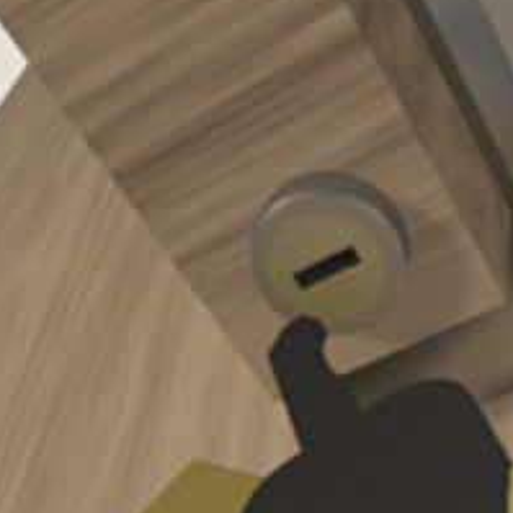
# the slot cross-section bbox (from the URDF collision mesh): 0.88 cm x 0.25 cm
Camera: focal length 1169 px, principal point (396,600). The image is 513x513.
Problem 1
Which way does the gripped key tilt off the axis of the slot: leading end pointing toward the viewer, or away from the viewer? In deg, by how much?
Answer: 9 deg away
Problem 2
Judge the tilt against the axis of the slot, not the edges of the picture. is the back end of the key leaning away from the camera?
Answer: no
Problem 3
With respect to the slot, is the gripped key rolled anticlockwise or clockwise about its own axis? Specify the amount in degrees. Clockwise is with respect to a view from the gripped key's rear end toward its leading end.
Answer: 0 deg
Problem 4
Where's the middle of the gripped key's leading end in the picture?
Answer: (297,327)
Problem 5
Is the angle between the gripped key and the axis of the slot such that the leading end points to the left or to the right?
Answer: Left
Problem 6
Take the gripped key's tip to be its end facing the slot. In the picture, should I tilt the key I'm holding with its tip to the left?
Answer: No
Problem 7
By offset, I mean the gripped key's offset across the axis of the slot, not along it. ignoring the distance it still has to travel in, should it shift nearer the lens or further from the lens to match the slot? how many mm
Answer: further from the lens, 3 mm
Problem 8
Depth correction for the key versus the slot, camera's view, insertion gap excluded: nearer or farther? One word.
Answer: farther
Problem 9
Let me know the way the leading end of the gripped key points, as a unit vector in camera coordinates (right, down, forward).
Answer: [-0.25, -0.64, 0.73]
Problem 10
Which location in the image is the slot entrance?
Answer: (326,268)
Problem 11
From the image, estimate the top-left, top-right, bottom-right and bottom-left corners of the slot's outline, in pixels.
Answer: (291,274), (352,244), (362,261), (302,290)
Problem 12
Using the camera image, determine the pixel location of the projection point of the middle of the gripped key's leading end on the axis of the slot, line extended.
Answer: (304,349)
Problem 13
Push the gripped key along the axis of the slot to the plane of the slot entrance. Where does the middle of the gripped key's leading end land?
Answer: (320,246)
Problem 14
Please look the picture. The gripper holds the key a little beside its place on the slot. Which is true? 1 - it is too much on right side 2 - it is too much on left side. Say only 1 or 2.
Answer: 2
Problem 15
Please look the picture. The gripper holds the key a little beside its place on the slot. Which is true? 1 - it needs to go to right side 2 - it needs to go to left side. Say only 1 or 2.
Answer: 1
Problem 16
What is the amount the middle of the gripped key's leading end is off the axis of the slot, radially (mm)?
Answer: 3
